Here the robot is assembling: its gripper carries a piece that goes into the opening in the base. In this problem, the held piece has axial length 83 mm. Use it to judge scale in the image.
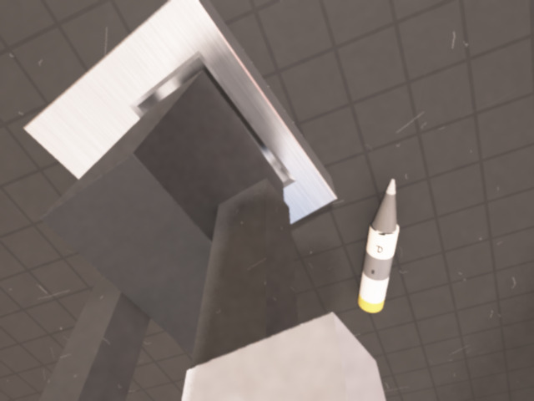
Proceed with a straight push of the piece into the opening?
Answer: No. Tilt the piece's tail end 2° further from the camera, pivoting on its leading end. Then push it straight in.
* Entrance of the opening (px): [216, 145]
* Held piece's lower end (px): [220, 146]
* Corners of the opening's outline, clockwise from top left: [135, 107], [198, 57], [290, 180], [231, 215]
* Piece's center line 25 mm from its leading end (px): [212, 171]
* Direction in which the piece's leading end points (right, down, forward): [0.01, -0.49, 0.87]
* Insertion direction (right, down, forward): [0.01, -0.52, 0.85]
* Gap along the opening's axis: 4.1 mm
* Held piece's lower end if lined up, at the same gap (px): [215, 149]
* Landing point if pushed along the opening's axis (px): [221, 142]
